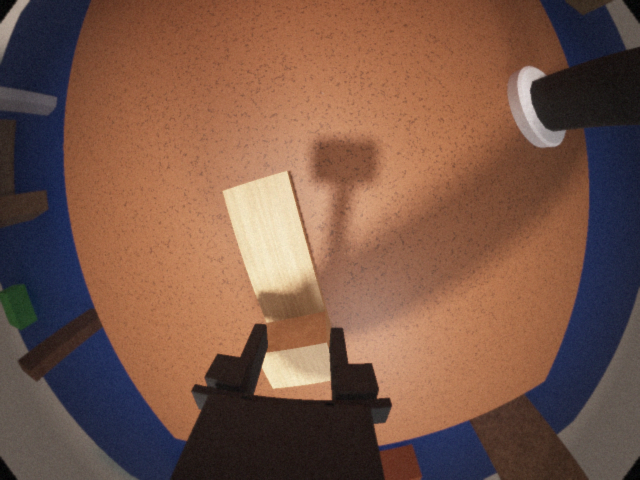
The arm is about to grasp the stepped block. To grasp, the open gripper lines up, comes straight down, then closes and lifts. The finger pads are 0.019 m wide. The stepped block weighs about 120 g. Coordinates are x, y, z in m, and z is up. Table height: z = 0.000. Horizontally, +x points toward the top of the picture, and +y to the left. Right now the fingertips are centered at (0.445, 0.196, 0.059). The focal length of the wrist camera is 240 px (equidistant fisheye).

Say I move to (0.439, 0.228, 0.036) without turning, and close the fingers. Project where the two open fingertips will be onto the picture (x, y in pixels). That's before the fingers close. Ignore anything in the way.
(234, 321) and (285, 326)

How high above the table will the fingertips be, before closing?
0.036 m

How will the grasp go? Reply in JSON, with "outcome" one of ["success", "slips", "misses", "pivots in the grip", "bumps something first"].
{"outcome": "bumps something first"}

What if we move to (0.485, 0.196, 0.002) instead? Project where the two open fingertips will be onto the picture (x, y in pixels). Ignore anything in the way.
(278, 252) and (327, 254)

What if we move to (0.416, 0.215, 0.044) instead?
(251, 352) and (302, 357)

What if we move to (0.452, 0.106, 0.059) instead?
(406, 324) and (457, 320)

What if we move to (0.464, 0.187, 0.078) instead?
(274, 328) and (349, 331)
